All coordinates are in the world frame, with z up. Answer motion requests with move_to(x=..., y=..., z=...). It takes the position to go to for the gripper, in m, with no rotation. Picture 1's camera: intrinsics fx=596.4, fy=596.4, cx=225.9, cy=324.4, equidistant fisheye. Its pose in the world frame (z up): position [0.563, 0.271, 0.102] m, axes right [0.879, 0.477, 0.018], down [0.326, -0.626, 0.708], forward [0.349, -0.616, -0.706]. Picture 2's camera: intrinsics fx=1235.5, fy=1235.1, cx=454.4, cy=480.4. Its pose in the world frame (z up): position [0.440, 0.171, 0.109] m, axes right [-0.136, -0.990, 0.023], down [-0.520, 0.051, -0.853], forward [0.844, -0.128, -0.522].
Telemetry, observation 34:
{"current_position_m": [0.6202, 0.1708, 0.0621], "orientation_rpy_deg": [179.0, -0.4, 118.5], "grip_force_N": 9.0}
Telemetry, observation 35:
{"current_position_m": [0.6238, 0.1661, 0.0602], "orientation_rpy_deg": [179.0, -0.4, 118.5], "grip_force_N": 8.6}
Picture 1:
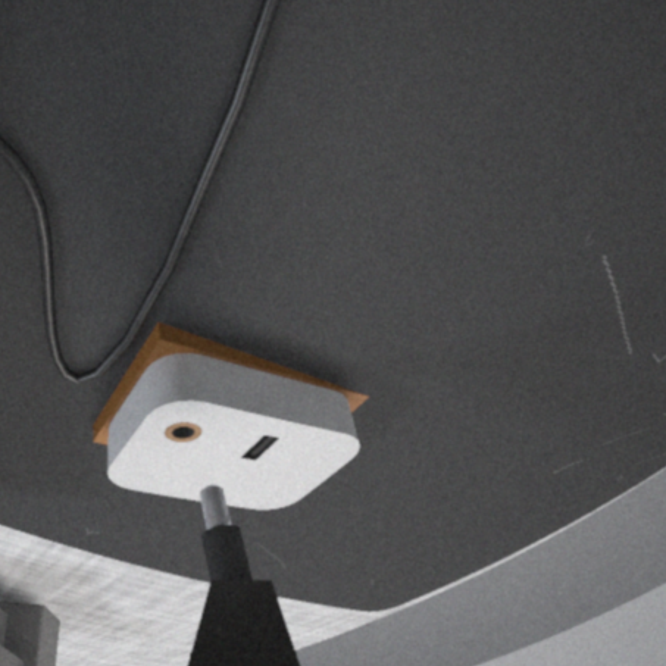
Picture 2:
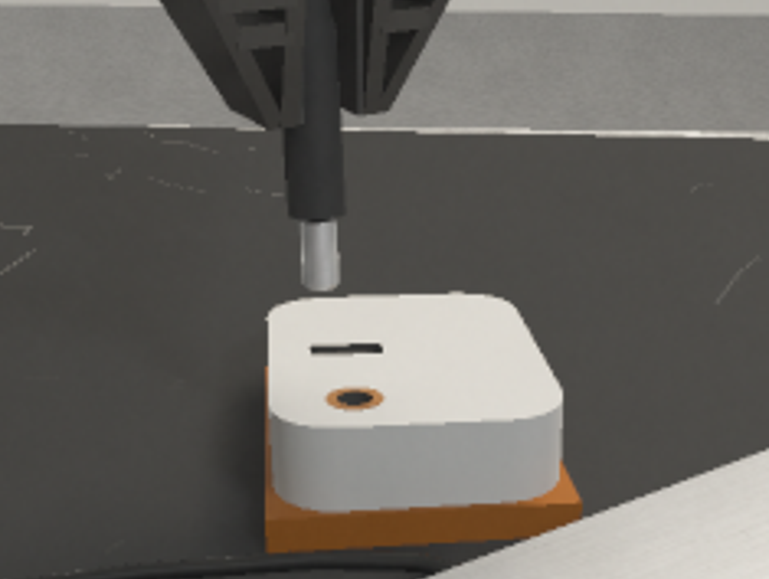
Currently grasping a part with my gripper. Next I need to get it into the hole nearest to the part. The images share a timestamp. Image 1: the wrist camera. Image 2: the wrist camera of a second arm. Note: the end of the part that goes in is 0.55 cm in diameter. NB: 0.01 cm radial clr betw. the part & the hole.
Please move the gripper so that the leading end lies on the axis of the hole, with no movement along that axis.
move_to(x=0.6200, y=0.1617, z=0.0605)
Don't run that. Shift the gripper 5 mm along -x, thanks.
move_to(x=0.6188, y=0.1661, z=0.0602)
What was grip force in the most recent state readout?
8.6 N
